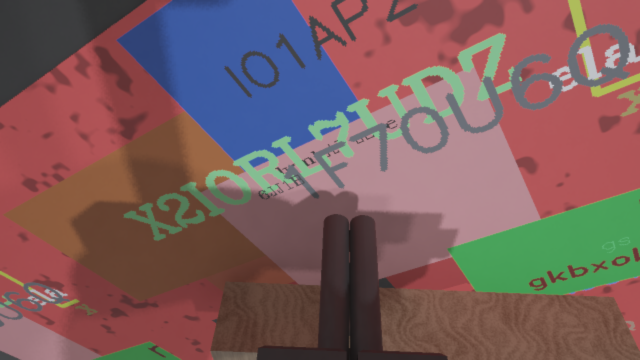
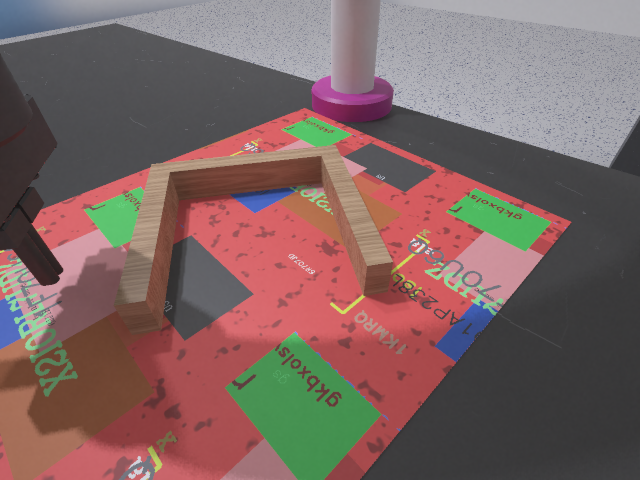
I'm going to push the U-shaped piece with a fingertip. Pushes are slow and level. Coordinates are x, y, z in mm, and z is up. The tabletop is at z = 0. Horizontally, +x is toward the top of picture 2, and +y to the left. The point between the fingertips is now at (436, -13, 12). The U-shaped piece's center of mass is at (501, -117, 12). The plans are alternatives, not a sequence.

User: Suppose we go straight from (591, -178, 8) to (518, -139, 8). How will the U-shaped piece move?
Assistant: It slides, and turns clockwise by about 15° (seen from above).

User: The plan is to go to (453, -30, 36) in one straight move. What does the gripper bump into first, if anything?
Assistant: Nothing

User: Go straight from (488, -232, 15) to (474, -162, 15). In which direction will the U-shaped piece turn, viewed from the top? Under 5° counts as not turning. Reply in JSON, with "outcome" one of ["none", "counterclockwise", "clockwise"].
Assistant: {"outcome": "clockwise"}

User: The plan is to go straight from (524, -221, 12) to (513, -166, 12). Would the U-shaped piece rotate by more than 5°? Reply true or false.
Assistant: false

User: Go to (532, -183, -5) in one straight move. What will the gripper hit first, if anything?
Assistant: The U-shaped piece

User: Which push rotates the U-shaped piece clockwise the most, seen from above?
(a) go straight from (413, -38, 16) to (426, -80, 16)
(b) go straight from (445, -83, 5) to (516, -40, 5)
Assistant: (b)

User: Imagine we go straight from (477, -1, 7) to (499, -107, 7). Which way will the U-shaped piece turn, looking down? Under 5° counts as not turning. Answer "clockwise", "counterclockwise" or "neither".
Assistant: neither

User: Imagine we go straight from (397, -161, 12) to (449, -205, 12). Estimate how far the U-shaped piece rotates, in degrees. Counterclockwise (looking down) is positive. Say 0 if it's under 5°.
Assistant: 12

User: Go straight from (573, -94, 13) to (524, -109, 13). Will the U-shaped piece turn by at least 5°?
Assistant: No.

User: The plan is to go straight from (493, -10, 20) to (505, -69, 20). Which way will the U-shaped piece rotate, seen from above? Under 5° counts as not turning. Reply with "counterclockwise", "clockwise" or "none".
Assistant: none

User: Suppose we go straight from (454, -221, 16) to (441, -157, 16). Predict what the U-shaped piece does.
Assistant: It slides, and turns clockwise by about 15° (seen from above).

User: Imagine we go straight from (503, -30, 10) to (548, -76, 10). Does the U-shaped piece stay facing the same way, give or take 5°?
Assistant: No

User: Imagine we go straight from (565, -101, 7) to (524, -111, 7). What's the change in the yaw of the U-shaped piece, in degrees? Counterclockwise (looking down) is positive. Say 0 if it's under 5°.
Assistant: 0

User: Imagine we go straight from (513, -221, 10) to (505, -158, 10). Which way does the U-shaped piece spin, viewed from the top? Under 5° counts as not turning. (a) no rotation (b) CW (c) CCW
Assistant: a
